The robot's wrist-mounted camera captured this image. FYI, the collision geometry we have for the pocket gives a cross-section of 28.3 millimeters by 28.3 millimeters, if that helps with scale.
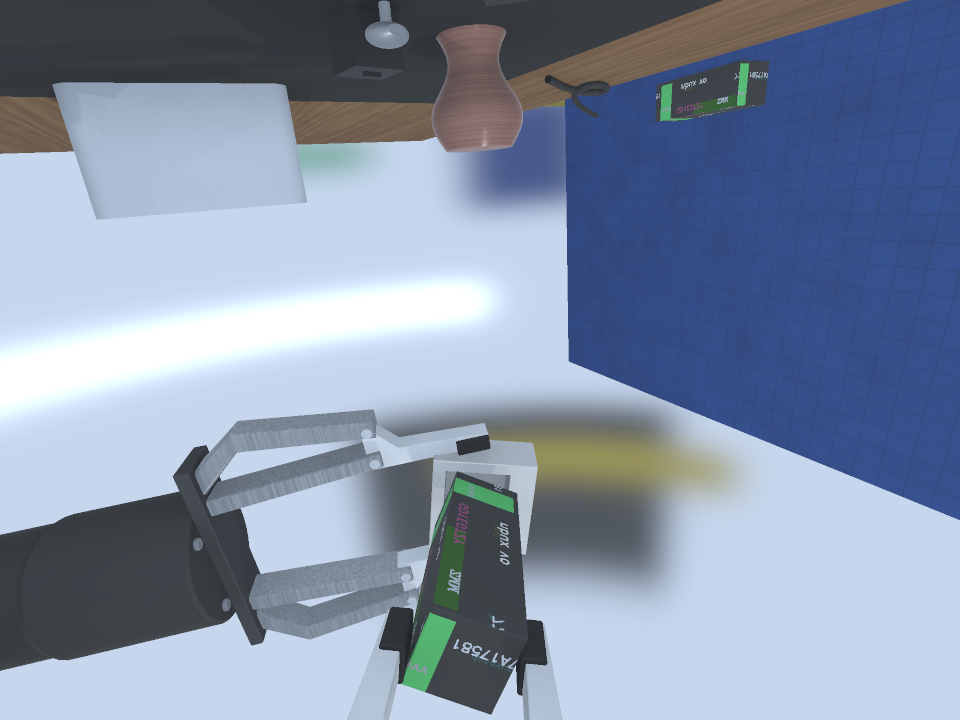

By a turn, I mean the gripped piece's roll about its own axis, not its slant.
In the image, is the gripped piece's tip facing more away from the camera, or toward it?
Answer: away
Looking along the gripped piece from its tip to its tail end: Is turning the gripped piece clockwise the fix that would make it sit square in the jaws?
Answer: yes
